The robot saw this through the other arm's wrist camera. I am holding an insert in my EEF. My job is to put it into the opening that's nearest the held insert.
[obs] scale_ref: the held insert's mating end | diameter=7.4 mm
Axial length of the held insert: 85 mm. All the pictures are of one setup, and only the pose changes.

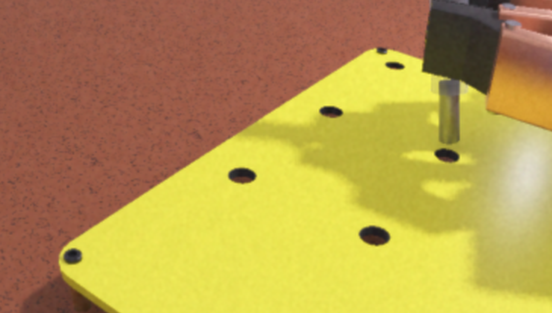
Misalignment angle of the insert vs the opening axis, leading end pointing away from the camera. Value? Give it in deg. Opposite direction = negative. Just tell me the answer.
-9
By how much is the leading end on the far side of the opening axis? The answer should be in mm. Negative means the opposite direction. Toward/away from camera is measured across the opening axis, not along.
5.6

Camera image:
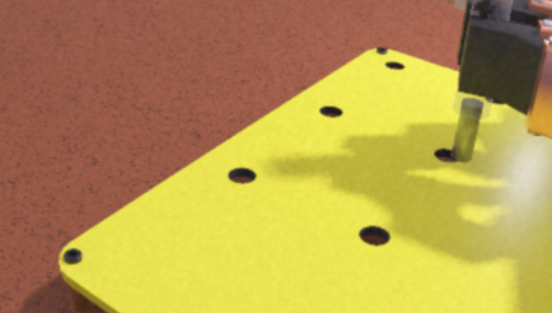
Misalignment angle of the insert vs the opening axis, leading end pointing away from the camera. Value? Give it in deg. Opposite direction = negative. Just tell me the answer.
-1

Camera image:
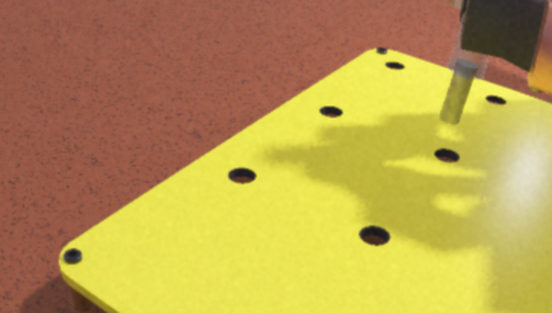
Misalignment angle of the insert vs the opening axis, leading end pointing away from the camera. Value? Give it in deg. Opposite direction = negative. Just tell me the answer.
-5
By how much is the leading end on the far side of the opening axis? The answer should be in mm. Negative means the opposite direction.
4.8

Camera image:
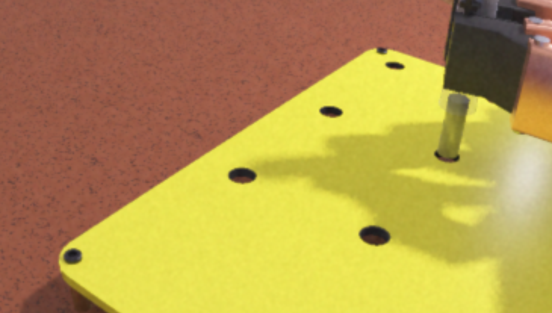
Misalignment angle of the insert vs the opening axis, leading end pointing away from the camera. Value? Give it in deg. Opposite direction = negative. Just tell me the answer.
0
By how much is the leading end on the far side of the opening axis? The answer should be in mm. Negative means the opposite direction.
0.0

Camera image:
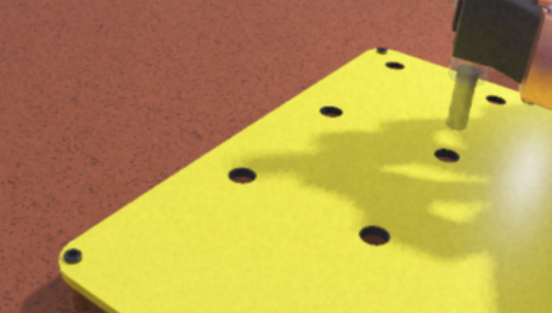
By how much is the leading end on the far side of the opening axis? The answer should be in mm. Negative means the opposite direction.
3.4

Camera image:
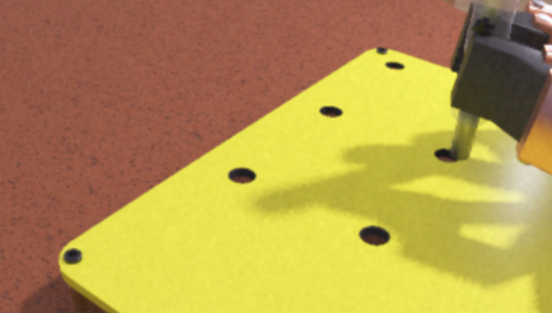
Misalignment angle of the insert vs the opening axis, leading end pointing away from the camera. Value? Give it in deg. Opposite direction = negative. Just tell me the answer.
12
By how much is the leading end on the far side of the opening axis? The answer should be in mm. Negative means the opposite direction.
1.3

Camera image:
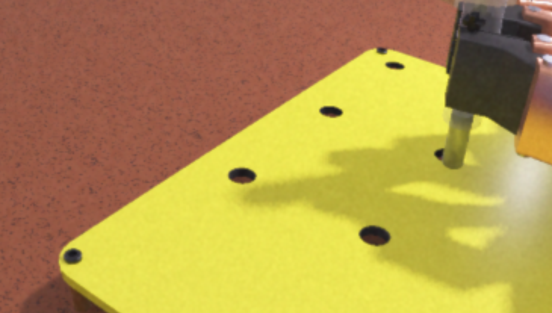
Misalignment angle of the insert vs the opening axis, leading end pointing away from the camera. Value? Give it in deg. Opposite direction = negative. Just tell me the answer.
6
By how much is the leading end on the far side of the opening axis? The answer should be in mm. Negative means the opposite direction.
-5.4

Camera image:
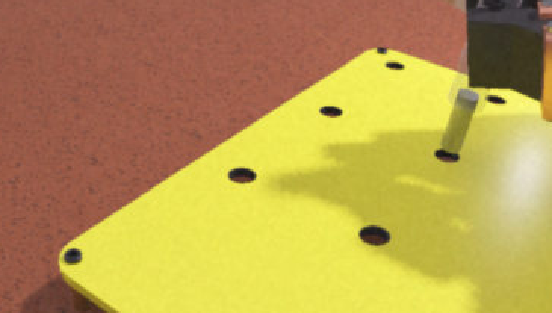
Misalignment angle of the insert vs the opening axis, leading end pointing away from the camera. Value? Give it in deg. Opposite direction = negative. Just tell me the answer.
2
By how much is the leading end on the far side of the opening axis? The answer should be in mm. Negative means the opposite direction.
-1.3
